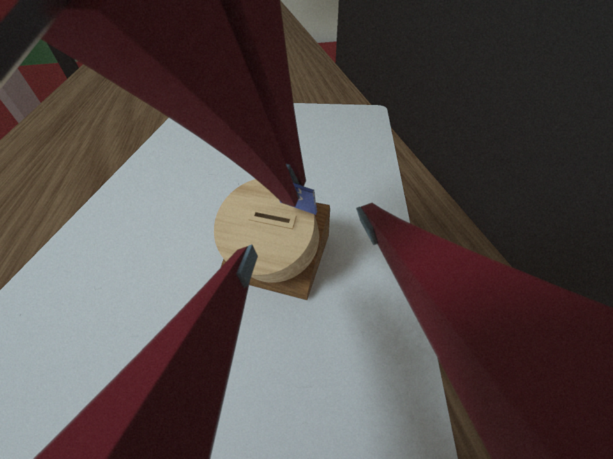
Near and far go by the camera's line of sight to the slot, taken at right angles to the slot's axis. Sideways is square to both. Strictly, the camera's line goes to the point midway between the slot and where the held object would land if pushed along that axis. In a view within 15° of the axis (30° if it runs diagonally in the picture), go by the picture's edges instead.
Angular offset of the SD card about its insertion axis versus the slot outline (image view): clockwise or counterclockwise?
clockwise
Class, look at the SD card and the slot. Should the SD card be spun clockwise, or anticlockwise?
anticlockwise
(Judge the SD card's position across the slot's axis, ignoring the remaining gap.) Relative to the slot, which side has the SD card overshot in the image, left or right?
Right
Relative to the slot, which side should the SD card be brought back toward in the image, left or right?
Left
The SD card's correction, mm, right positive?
-18.0 mm
